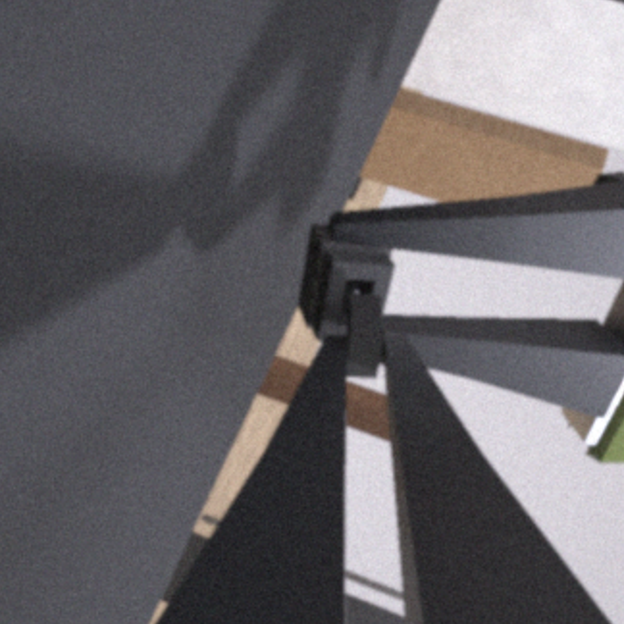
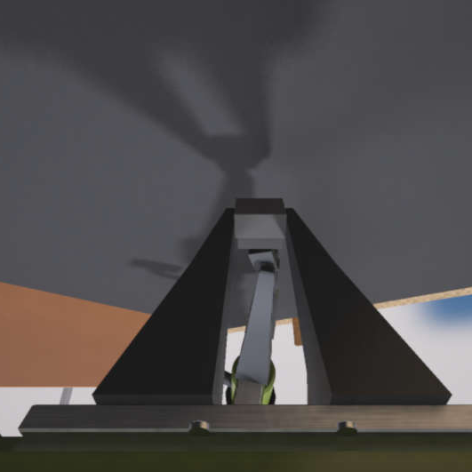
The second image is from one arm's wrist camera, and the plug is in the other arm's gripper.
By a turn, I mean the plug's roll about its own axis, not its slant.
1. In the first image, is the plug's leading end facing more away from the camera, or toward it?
Away
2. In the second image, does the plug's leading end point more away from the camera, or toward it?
Toward
